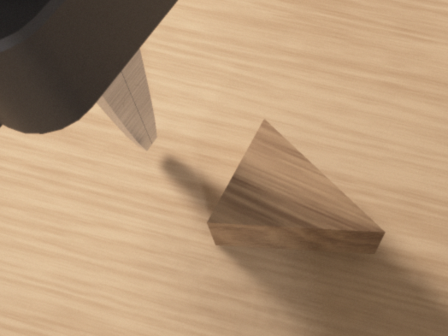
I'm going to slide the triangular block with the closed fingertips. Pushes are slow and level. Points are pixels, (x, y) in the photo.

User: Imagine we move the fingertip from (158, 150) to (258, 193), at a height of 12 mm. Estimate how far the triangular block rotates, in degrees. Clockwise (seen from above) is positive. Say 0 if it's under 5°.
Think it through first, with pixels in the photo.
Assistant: In the photo, it goes mostly right.
The center of mass is at (284, 202).
The push's line passes through the center of mass.
Pushing right, through the center of mass, slides it with almost no turn.
Answer: 0
